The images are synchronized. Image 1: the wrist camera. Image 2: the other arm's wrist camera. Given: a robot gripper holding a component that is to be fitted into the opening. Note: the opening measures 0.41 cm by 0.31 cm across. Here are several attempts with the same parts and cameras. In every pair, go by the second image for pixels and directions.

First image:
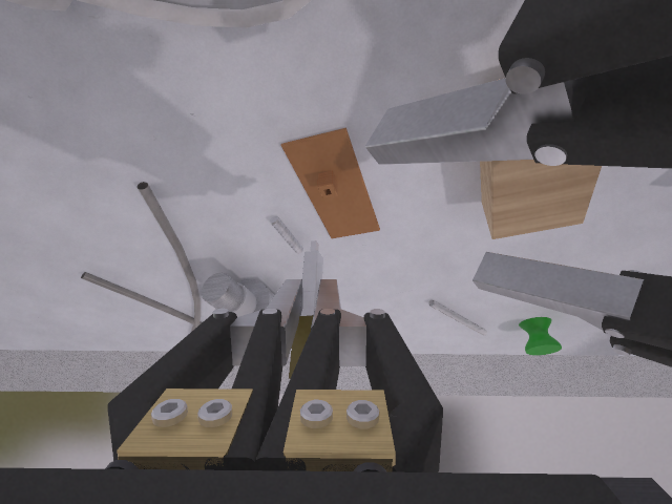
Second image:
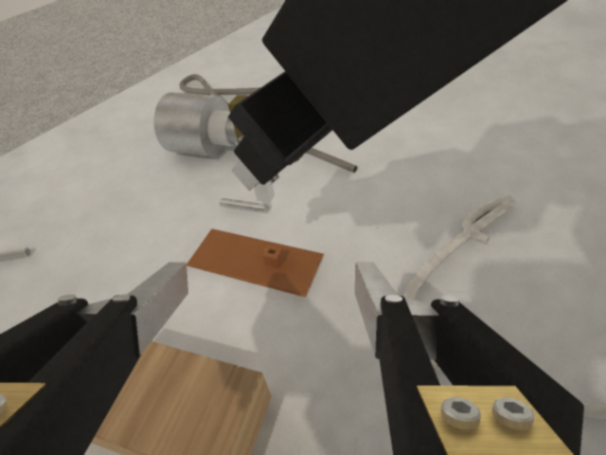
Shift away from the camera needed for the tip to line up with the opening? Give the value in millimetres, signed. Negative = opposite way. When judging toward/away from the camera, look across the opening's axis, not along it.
-4

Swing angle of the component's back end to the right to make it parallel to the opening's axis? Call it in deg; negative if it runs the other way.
+1

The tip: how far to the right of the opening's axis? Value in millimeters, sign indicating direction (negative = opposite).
+3

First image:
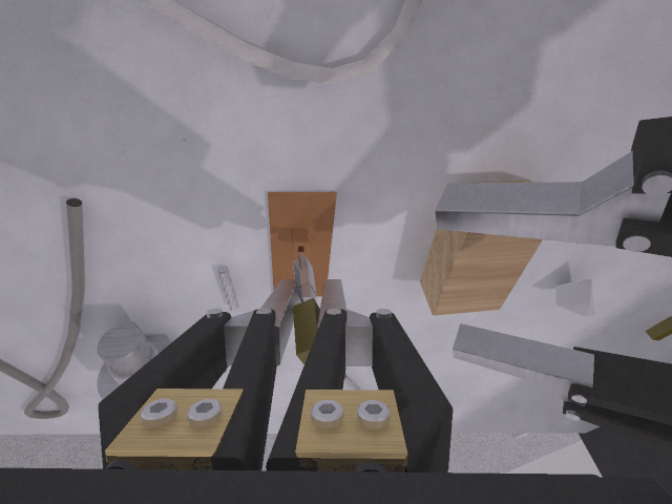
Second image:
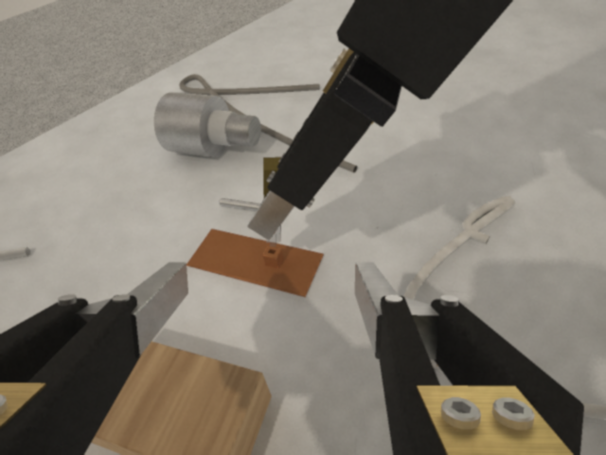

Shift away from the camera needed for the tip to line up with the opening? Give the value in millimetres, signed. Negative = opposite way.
+1

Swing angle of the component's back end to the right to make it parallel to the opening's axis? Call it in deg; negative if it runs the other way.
-8

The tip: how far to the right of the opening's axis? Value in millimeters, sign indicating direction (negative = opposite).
+1

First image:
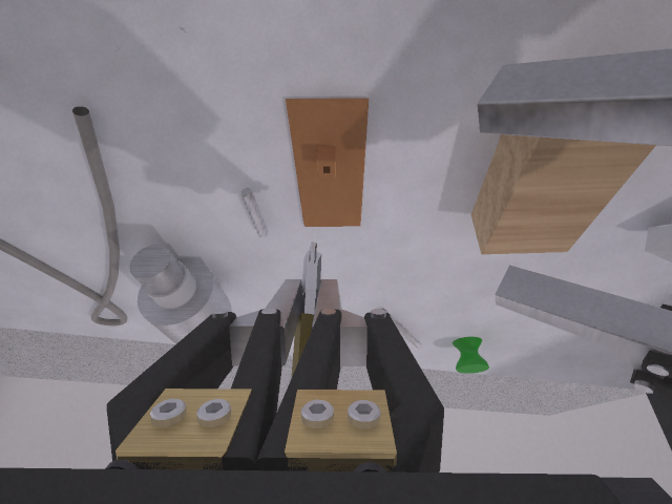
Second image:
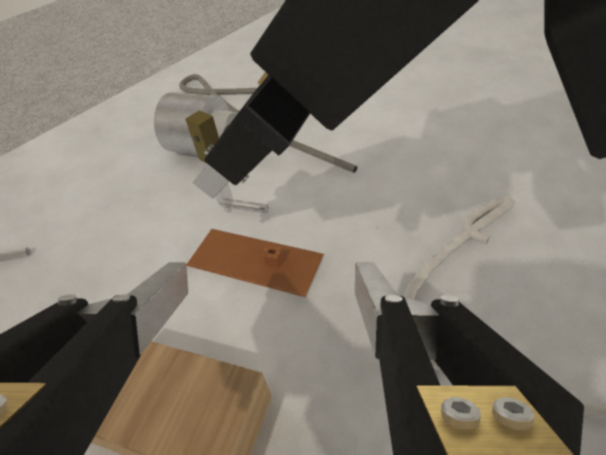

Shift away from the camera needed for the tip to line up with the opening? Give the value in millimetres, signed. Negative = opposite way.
-22

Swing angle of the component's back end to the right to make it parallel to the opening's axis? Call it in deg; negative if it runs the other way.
0

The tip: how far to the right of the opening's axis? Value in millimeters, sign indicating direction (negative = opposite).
-18

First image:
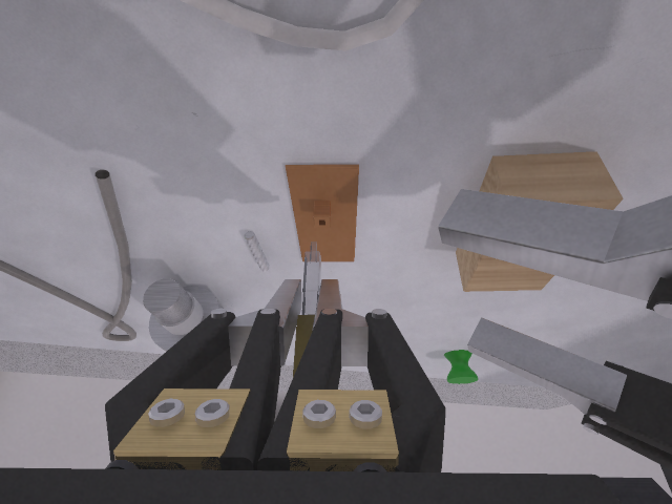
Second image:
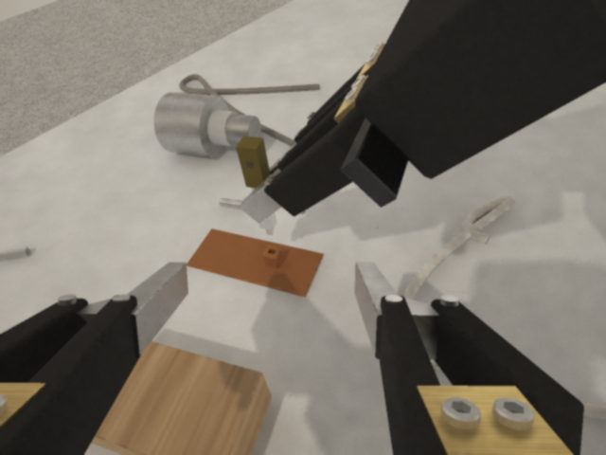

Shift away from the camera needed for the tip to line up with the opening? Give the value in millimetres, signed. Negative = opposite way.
-3

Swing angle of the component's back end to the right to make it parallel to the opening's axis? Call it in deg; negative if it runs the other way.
0

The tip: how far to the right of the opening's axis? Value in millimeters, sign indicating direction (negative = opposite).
+1
